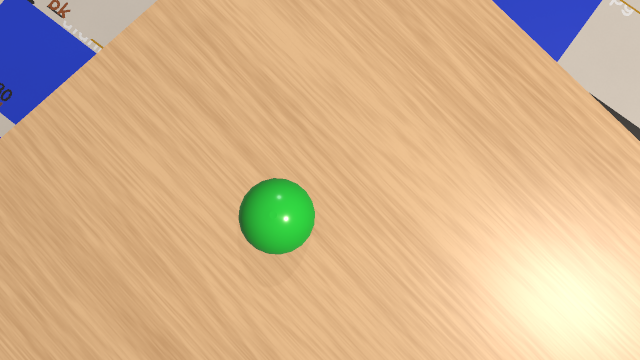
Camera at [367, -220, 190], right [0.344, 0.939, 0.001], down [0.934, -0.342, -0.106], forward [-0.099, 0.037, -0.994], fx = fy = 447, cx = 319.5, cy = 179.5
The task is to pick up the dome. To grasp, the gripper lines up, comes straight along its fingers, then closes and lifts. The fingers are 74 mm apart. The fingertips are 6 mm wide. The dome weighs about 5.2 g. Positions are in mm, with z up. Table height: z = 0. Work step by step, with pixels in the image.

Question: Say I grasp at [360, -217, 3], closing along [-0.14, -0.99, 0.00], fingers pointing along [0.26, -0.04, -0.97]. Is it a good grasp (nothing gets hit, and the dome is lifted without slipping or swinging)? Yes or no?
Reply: Open fingertips: [232, 228] and [405, 191]
Their height above the table: 3 mm
Way in: clear.
The fingers overlap it by 13 mm from their tips.
Width at the pads: 31 mm
Once gripped, the pads press on it about 15° from head-on.
Weight: about 5.2 g
Center of mass: [275, 215]
The pads can hold that.
Answer: Yes
